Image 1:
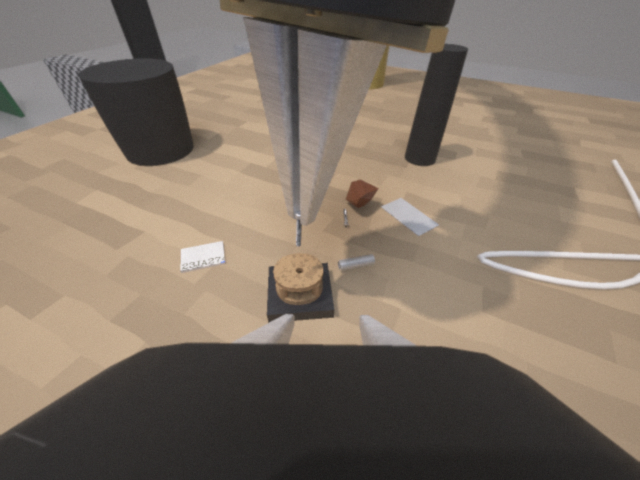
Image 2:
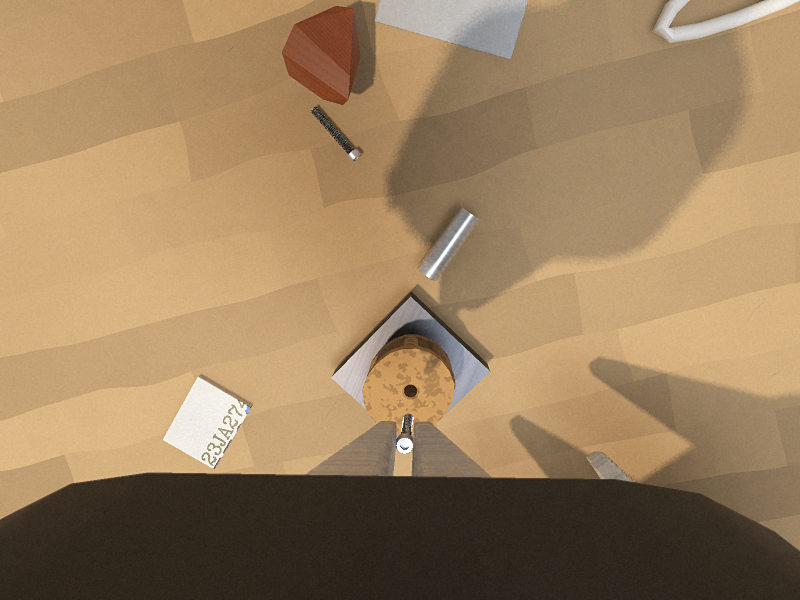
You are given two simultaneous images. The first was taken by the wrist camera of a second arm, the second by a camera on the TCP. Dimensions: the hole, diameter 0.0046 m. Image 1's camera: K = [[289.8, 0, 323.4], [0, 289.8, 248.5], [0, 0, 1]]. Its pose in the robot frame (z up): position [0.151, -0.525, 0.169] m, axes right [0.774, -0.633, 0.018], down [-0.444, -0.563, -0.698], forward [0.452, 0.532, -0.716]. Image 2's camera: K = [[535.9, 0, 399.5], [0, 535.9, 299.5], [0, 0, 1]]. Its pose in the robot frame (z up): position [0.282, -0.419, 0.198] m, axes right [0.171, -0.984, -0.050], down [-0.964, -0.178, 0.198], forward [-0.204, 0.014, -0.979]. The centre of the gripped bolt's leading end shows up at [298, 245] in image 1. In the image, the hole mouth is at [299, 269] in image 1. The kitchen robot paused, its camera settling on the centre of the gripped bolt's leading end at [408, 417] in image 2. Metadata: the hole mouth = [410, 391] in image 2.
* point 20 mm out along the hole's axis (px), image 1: [298, 248]
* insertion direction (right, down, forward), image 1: [-0.02, 0.70, 0.72]
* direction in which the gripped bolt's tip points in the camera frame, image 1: [-0.08, 0.75, 0.65]
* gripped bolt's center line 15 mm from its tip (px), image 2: [406, 435]
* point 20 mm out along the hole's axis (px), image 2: [408, 415]
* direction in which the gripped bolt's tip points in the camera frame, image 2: [0.06, -0.09, 0.99]
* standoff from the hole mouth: 2.2 cm
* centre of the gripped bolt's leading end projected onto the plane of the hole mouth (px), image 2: [410, 390]
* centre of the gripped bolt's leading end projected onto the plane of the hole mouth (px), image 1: [300, 269]
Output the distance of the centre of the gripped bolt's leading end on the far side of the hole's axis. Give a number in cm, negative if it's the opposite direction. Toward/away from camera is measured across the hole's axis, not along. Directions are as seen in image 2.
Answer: 0.0
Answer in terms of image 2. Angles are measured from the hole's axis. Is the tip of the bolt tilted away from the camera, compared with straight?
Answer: Yes
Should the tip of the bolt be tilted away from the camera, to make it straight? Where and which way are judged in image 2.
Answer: No
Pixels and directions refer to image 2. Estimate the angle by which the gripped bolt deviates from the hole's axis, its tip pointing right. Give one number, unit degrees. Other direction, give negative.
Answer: 1
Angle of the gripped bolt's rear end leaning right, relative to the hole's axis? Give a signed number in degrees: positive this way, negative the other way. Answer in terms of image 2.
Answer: -1
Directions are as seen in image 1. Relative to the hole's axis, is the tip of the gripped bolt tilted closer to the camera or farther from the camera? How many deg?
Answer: 5° closer
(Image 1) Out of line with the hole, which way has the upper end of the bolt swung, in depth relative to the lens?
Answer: Away from the lens
